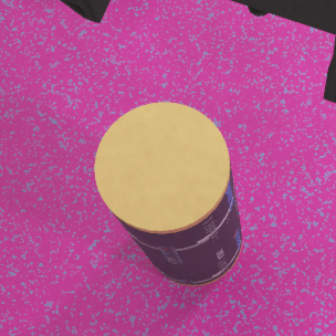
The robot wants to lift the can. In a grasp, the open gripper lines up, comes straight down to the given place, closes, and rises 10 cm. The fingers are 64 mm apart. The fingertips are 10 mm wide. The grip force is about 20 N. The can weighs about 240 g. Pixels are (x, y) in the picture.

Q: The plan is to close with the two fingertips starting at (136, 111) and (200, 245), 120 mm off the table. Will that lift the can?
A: Yes
